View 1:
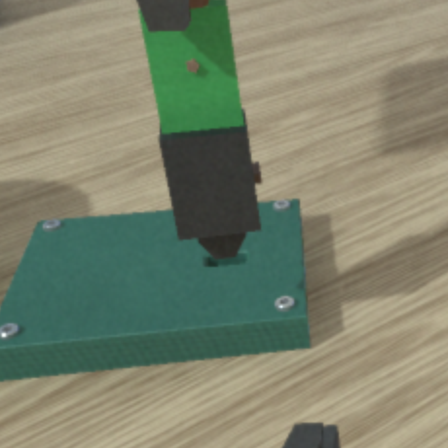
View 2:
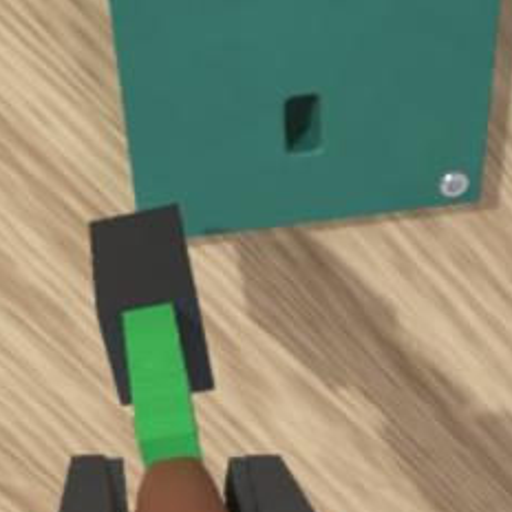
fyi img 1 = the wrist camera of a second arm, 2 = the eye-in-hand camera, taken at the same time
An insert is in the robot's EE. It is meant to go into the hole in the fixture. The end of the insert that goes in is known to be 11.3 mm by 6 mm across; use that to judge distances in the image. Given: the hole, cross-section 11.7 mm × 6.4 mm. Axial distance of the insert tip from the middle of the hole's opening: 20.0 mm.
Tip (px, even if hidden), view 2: (138, 226)
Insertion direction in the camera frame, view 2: [0.05, -0.61, 0.79]
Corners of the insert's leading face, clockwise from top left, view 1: (214, 254), (235, 251), (236, 257), (214, 259)

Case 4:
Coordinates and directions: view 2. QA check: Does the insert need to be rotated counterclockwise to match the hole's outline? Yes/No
No
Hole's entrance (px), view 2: (303, 126)
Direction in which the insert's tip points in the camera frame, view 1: [0.01, 0.84, 0.54]
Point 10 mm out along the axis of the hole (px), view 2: (313, 153)

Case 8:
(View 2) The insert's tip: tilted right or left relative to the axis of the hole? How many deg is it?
2° left

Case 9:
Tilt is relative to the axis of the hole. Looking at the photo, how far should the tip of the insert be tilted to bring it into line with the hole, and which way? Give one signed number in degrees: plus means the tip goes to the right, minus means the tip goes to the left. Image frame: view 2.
2°

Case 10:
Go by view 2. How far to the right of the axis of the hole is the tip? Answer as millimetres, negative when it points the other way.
-32

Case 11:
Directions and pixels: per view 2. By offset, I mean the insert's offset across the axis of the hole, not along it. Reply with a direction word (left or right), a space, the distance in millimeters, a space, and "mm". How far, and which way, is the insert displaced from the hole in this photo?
left 32 mm
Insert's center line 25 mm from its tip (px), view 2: (152, 316)
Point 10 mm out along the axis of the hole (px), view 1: (220, 228)
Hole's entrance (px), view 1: (225, 258)
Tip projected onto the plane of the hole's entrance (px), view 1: (236, 322)
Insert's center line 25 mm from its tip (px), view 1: (209, 160)
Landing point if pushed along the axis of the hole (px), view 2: (133, 168)
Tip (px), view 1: (225, 255)

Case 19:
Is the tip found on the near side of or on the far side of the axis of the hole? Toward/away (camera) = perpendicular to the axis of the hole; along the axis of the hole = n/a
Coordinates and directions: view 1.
Near side

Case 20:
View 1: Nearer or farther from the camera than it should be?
nearer
